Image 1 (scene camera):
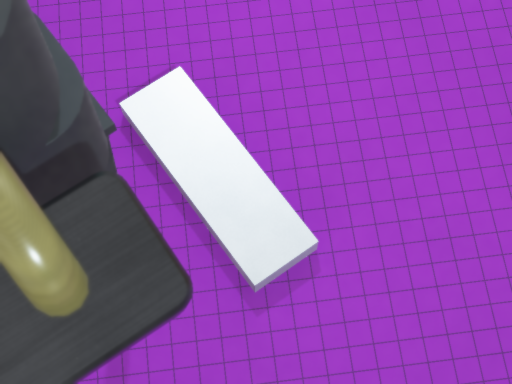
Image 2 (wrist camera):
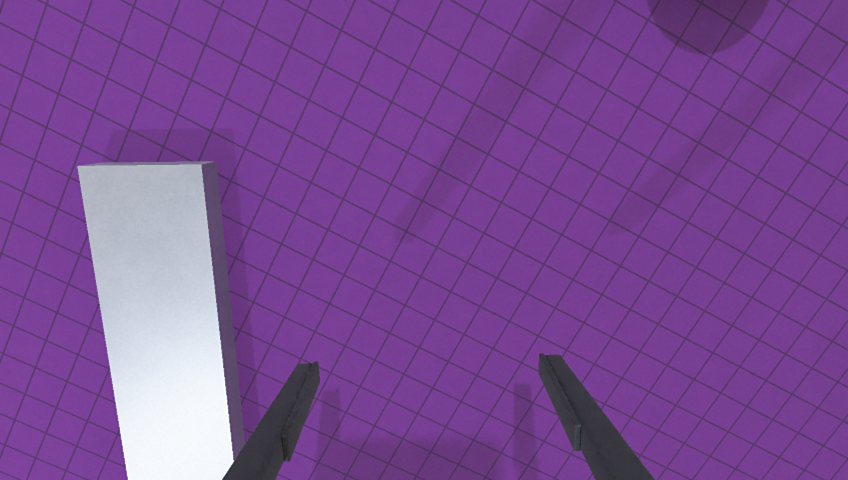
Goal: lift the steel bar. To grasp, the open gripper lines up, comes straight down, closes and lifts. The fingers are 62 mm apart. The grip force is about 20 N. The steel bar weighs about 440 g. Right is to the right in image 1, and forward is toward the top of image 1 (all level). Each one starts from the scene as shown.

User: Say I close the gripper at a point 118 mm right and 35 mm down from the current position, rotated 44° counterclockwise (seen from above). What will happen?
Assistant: A finger catches its edge, and pushes it aside.

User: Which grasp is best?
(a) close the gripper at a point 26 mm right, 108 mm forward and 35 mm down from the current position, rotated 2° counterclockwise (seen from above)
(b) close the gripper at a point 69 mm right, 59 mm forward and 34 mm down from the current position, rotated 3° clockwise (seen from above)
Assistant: (b)

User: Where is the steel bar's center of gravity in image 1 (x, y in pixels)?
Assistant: (215, 174)
